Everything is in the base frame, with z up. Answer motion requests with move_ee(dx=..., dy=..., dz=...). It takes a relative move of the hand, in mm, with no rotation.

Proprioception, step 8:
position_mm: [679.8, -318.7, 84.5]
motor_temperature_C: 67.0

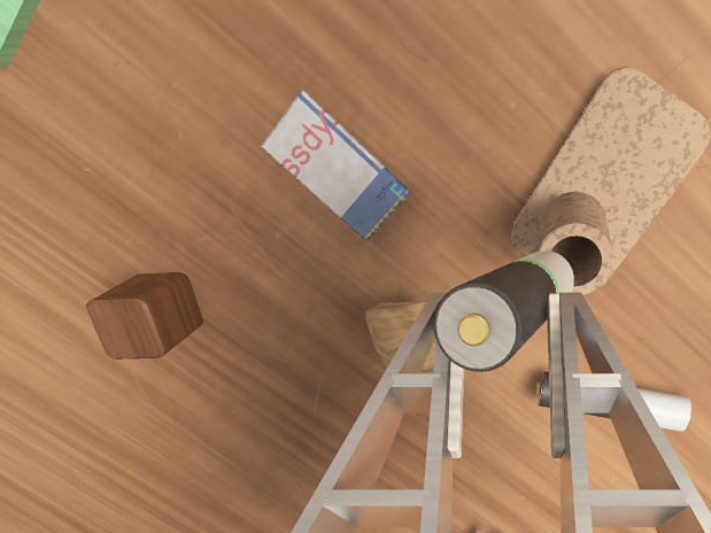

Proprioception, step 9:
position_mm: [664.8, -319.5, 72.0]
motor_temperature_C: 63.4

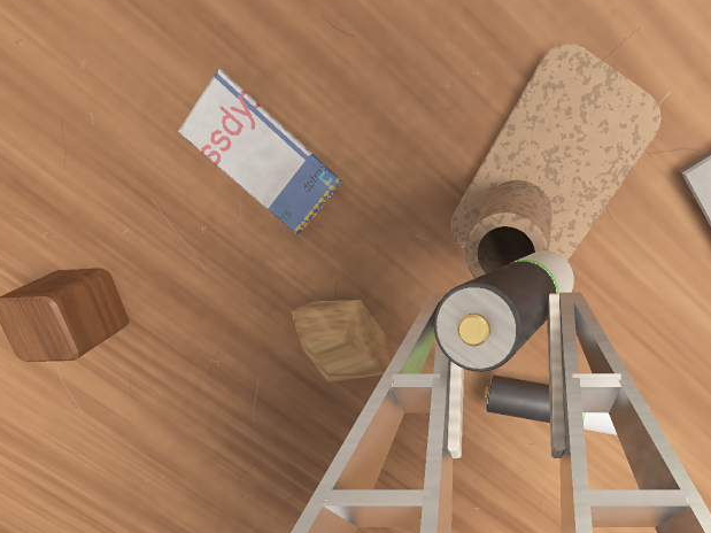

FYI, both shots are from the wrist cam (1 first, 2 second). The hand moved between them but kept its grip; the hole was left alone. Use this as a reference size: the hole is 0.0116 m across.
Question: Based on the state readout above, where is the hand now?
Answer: [664.8, -319.5, 72.0]

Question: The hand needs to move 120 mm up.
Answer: move_ee(dx=0.0, dy=0.0, dz=120.0)

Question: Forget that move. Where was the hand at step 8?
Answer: [679.8, -318.7, 84.5]
